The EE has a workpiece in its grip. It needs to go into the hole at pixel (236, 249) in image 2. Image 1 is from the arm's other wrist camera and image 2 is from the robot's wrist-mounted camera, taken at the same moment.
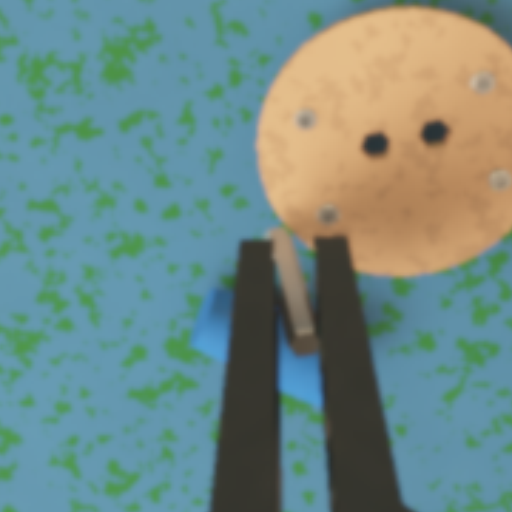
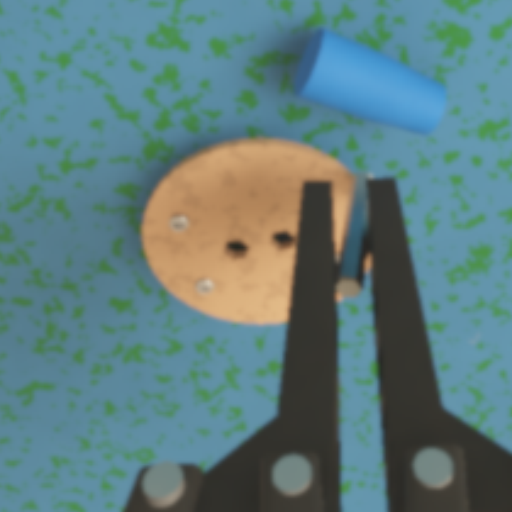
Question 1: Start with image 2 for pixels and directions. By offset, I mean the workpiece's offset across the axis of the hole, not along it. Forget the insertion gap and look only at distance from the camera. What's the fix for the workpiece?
Move it away from the camera.
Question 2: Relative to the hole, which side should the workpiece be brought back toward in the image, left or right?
Left
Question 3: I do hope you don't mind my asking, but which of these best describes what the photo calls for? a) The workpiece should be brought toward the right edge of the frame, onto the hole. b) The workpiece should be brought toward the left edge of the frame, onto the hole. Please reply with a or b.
b
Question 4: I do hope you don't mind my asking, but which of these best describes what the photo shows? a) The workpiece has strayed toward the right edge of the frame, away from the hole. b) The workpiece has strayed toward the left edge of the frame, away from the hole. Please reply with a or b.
a
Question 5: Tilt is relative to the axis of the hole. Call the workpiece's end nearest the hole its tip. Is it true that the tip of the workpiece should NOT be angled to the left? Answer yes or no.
no
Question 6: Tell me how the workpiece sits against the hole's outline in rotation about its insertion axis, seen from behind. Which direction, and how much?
Clockwise, 10.2 degrees
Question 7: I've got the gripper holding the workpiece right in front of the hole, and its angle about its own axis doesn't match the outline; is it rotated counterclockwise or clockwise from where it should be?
It's rotated 10.2° clockwise from where it should be.
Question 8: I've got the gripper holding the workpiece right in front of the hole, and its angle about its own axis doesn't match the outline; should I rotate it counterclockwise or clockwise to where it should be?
Rotate it 10.2° counterclockwise.
